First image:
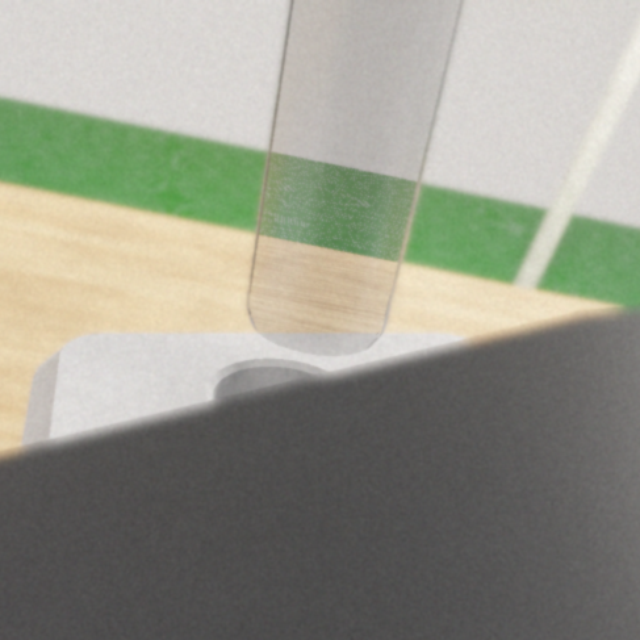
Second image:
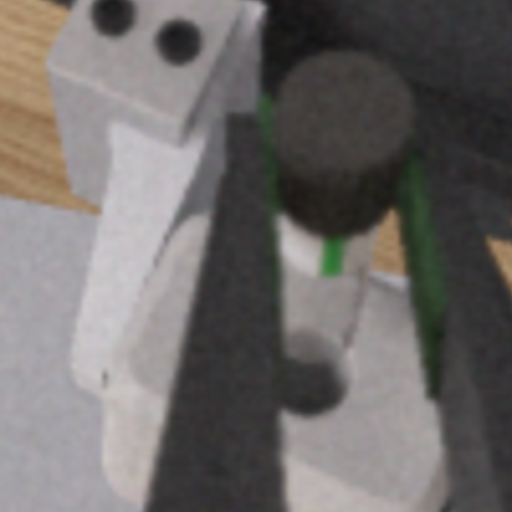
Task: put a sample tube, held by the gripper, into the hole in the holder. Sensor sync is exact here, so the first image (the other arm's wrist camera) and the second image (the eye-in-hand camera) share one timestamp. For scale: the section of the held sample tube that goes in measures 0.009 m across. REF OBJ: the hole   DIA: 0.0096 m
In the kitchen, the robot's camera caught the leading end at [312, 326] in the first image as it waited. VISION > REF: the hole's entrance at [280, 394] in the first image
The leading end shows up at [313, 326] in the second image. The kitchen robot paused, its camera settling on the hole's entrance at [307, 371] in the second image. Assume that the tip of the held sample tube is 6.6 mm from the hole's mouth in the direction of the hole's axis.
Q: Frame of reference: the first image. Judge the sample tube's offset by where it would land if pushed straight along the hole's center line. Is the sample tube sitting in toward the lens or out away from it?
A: in
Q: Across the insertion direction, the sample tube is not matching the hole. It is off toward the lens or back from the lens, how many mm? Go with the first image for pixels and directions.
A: Toward the lens, 1.8 mm.
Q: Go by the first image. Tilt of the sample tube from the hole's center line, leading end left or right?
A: left
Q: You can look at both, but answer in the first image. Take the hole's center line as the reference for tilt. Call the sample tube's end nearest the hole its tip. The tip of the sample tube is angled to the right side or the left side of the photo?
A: It is angled to the left side.
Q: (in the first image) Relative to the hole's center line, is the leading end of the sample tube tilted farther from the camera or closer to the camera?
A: closer
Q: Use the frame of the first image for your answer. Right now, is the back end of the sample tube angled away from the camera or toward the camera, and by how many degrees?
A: Away from the camera, 2 degrees
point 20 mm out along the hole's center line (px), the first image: [313, 108]
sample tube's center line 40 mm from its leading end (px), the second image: [341, 135]
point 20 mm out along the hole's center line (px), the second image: [331, 295]
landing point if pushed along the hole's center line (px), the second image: [306, 350]
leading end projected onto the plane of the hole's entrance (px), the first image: [301, 411]
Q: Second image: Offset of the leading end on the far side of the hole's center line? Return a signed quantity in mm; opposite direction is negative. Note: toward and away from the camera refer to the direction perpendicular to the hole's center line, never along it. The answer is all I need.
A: +2.2
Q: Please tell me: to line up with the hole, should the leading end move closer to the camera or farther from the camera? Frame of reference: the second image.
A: closer
